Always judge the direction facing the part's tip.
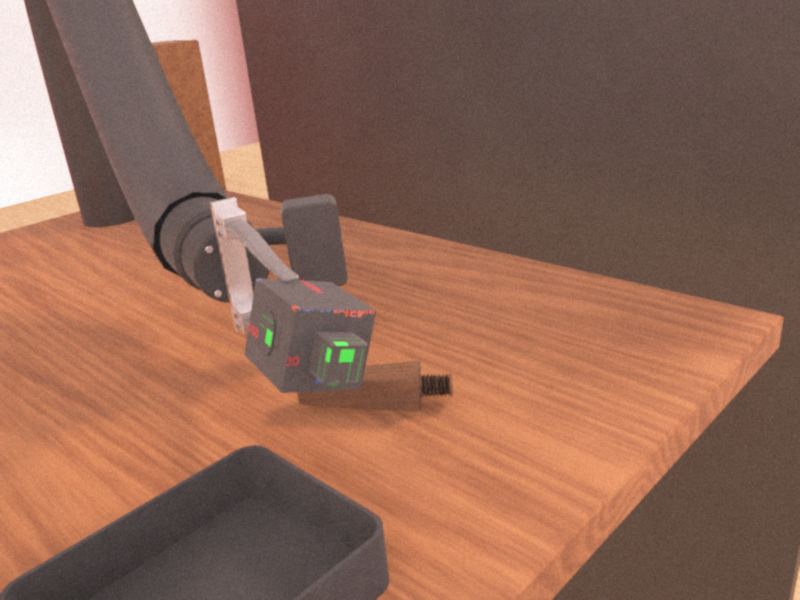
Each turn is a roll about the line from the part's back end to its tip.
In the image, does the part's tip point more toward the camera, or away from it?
Toward
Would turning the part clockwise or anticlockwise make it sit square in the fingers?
Anticlockwise
